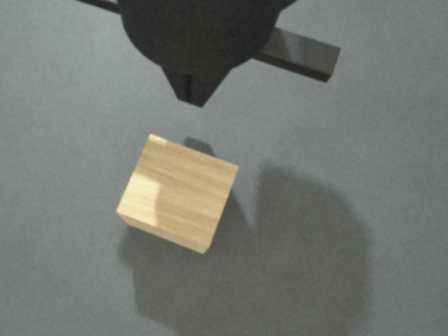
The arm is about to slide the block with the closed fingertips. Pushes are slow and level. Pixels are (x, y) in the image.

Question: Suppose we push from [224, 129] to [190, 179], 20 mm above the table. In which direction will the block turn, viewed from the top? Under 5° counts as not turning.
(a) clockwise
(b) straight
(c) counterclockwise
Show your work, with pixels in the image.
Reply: In the image, it goes mostly down.
The center of mass is at [178, 197].
The push's line passes through the center of mass.
Pushing down, through the center of mass, slides it with almost no turn.
Answer: b
